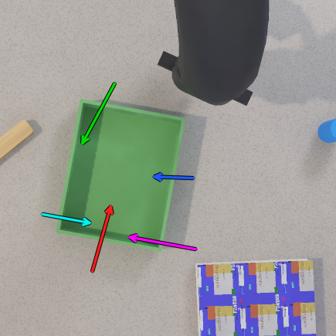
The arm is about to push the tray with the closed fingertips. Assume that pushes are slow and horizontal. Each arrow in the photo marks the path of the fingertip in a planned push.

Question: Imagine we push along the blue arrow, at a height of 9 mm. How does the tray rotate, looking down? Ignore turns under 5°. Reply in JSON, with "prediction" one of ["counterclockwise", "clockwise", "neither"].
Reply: {"prediction": "neither"}
